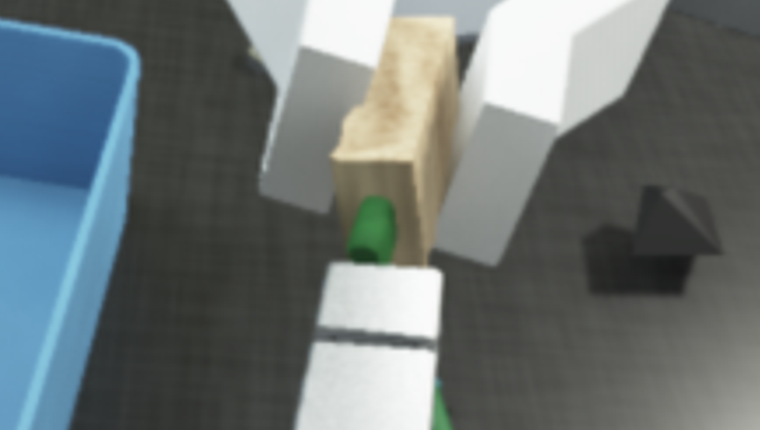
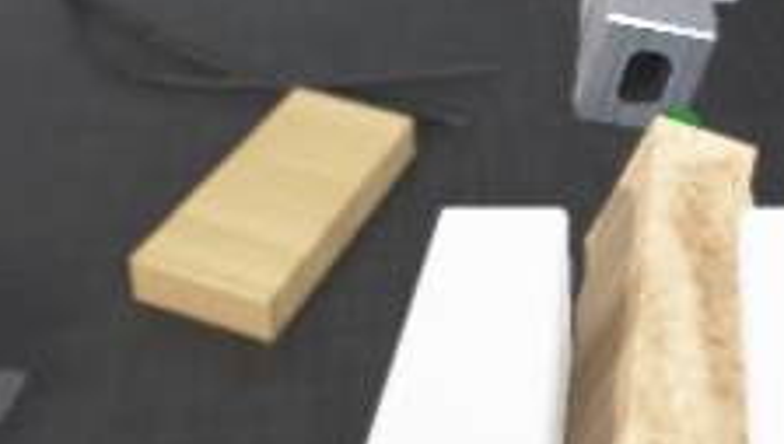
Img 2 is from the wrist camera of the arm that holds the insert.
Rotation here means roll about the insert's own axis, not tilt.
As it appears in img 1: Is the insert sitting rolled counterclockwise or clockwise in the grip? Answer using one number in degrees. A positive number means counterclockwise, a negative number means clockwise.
21.8
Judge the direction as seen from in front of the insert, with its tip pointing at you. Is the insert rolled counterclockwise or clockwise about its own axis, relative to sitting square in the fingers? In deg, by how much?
counterclockwise, 21.8°
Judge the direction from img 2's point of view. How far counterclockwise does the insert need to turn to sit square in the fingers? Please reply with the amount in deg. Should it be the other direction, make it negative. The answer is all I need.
21.8
